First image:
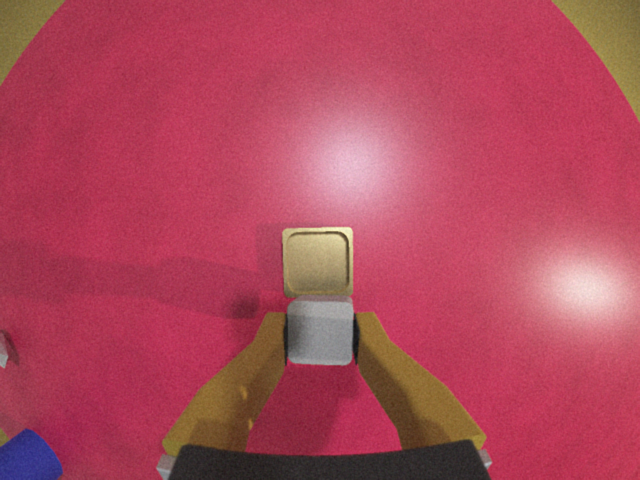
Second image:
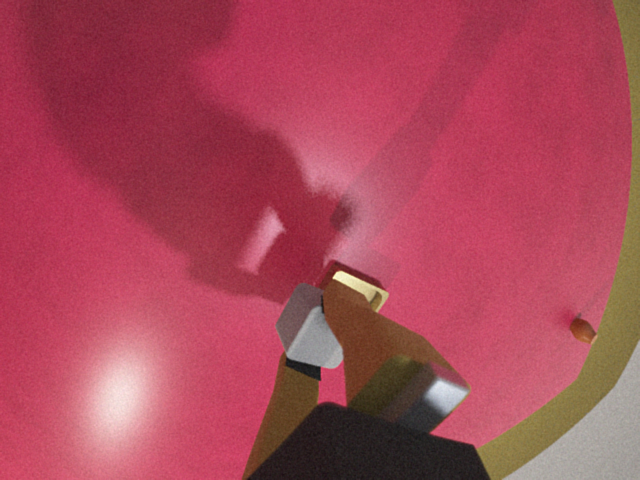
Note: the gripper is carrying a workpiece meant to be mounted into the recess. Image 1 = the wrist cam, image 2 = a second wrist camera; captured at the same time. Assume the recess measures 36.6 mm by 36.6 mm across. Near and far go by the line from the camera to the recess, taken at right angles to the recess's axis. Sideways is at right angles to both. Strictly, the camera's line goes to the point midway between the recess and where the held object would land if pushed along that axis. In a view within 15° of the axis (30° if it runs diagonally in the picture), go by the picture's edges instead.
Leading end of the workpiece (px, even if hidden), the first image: (324,323)
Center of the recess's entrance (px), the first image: (318,262)
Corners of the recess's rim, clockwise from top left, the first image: (286,232), (348,230), (349,292), (287,294)
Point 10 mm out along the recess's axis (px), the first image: (318,264)
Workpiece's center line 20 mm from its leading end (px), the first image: (320,331)
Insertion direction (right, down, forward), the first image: [0.00, -0.05, 1.00]
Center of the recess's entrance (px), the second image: (348,308)
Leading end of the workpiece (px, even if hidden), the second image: (309,314)
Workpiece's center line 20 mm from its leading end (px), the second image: (323,334)
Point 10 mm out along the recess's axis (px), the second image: (352,317)
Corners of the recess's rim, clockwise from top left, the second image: (339,274), (386,295), (355,338), (308,322)
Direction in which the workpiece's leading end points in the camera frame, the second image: [-0.32, -0.30, 0.90]
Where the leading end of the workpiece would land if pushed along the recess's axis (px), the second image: (304,295)
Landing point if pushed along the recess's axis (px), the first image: (322,313)
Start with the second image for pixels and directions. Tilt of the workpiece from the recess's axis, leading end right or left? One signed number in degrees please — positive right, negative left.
-9
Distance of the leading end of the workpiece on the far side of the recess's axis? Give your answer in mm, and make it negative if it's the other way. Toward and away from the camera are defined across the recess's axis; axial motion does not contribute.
-21.9
